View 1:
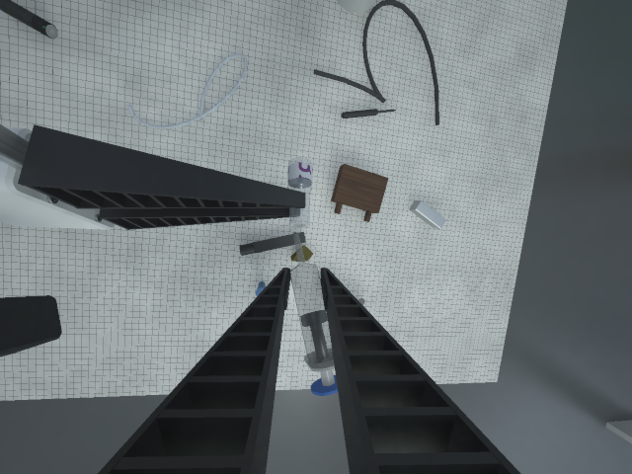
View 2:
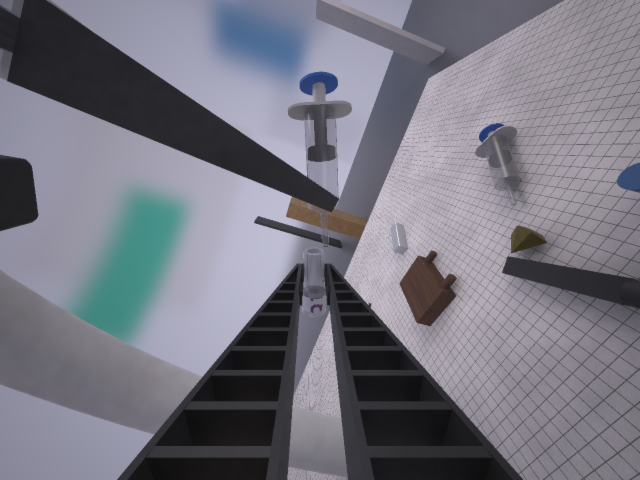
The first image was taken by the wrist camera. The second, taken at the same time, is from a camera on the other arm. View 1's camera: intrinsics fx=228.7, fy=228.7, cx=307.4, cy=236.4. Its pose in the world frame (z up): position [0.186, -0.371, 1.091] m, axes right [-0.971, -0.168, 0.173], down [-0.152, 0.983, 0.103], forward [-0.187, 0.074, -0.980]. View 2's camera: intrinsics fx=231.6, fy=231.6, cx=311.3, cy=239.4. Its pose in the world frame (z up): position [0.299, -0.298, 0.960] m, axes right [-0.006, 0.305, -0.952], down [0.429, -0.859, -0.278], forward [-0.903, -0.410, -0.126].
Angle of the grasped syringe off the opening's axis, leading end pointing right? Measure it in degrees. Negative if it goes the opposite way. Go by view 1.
-13
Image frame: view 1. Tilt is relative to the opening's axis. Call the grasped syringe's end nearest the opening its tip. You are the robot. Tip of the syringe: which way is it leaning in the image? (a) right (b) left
b
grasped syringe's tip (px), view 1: [295, 233]
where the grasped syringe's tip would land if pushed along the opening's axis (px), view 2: [325, 252]
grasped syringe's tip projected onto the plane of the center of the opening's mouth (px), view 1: [295, 227]
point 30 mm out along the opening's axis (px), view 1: [299, 269]
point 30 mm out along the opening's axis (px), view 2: [314, 206]
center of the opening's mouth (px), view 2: [314, 251]
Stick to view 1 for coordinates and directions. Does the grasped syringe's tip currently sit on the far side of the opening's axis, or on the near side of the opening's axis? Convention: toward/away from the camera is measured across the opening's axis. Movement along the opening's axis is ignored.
far side
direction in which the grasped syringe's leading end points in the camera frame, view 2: [0.05, 0.99, 0.11]
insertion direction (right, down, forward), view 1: [0.00, -0.98, 0.21]
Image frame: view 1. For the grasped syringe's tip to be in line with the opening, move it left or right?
right
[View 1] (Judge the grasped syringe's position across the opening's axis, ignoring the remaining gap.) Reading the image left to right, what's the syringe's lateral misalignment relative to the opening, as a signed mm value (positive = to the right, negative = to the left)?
-3.0 mm
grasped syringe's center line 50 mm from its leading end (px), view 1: [311, 305]
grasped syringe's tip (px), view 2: [325, 246]
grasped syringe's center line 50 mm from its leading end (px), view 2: [322, 167]
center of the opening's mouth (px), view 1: [299, 225]
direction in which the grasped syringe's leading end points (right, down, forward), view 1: [-0.22, -0.95, 0.20]
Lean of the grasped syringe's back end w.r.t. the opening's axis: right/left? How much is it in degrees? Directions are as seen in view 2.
left, 3°
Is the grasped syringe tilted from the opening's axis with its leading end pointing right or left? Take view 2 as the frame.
right
